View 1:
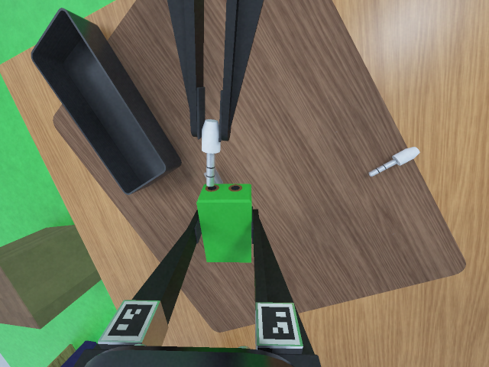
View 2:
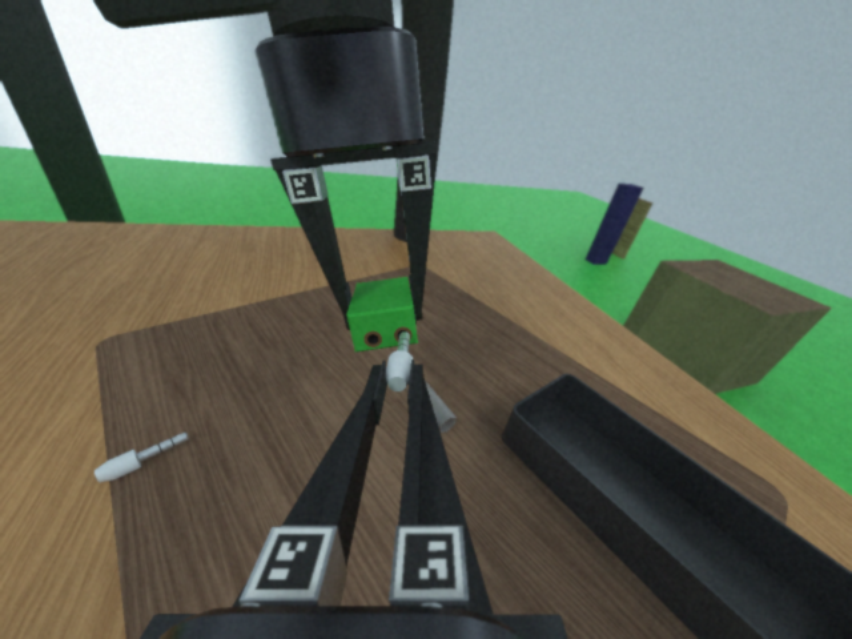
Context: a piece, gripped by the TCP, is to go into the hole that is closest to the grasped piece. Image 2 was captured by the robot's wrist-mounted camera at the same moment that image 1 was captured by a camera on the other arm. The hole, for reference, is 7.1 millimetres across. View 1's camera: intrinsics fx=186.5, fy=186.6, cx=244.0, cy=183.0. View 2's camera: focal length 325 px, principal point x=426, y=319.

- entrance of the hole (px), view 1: x=212, y=188
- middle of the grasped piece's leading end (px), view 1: x=210, y=185
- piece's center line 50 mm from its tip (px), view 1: x=211, y=122
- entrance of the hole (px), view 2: x=403, y=335
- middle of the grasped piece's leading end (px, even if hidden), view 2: x=405, y=335
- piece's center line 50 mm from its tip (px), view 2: x=397, y=383
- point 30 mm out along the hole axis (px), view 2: x=405, y=358
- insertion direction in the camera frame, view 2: [-0.10, -0.39, 0.92]
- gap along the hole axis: 2.5 mm
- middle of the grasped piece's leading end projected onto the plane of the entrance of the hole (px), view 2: x=404, y=334
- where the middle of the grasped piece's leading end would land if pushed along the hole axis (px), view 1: x=210, y=188

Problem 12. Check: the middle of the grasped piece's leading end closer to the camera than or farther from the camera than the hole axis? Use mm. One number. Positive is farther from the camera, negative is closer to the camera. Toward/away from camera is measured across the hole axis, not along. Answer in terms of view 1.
-0.3

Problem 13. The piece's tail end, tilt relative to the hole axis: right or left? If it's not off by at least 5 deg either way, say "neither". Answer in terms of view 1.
right

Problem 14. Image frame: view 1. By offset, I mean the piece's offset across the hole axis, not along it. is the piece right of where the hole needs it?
no

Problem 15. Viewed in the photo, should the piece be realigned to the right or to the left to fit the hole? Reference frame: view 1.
Right

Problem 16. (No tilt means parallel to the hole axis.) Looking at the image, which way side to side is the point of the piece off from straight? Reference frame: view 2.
Right

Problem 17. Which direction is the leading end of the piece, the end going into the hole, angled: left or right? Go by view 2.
right
